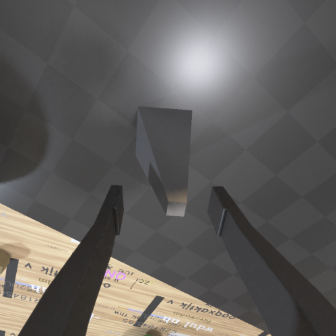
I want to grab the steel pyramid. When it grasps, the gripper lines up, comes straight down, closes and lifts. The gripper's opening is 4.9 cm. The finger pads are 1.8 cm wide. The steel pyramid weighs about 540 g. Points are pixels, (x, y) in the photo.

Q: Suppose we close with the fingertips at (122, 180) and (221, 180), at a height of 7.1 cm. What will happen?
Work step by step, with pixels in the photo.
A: Way in: clear.
The fingers overlap it by 2.0 cm from their tips.
Width at the pads: 1.5 cm
Once gripped, the pads press on it about 10° from head-on.
Weight: about 540 g
Center of mass: (164, 146), 0.0 cm horizontally from the middle of where it's gripped
The pads can hold that.
Answer: It's held firmly, and lifts cleanly.
